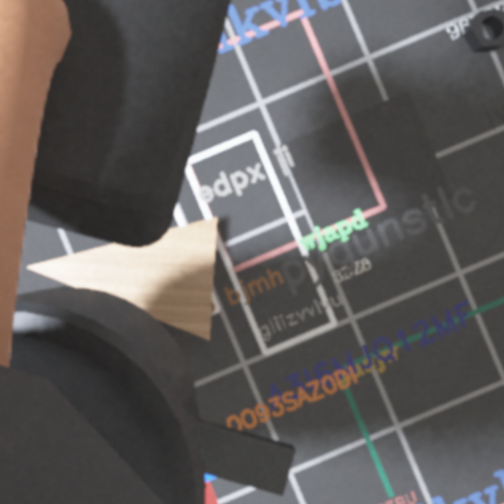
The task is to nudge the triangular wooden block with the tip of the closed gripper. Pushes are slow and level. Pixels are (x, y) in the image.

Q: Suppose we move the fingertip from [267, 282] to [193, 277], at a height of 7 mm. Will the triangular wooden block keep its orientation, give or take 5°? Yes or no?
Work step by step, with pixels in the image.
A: In the image, it goes mostly left.
The center of mass is at [151, 274].
The push's line passes through the center of mass.
Pushing left, through the center of mass, slides it with almost no turn.
Answer: Yes
